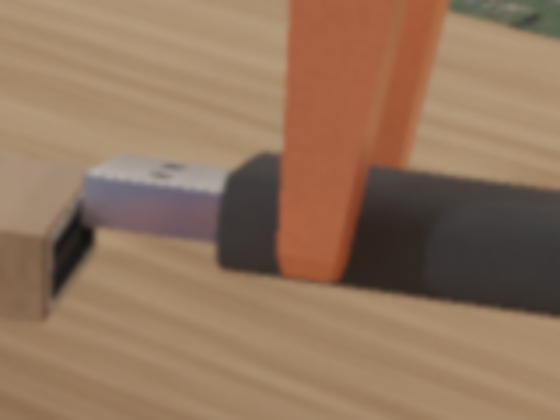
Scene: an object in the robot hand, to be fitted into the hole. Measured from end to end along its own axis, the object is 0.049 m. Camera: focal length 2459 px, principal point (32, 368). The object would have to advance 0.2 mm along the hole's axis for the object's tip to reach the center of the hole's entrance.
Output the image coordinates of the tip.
(98, 189)

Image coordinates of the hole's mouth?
(73, 243)

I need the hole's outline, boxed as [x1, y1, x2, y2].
[50, 185, 95, 304]

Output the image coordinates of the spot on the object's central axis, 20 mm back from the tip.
(333, 221)

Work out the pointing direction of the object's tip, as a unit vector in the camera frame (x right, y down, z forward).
[-0.96, -0.15, 0.25]

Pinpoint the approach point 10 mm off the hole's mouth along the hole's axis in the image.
(191, 258)

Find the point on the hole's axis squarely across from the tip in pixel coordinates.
(76, 244)

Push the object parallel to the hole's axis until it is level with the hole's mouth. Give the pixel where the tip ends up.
(96, 188)

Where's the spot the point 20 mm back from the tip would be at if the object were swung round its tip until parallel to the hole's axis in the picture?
(334, 217)

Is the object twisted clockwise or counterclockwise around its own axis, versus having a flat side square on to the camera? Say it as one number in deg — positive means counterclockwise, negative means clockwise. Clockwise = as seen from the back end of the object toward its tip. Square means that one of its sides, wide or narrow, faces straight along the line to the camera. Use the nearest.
+10

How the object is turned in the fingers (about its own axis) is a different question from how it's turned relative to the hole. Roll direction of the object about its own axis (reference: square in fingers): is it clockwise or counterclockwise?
Counterclockwise

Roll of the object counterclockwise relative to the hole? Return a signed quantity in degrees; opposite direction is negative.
-13

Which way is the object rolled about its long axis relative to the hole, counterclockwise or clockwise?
Clockwise

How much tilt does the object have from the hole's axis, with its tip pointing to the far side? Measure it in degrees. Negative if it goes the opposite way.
-1

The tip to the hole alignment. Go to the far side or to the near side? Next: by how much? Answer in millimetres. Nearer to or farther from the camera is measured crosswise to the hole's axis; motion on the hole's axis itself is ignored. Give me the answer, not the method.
5.2 mm to the near side

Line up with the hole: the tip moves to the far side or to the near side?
Near side
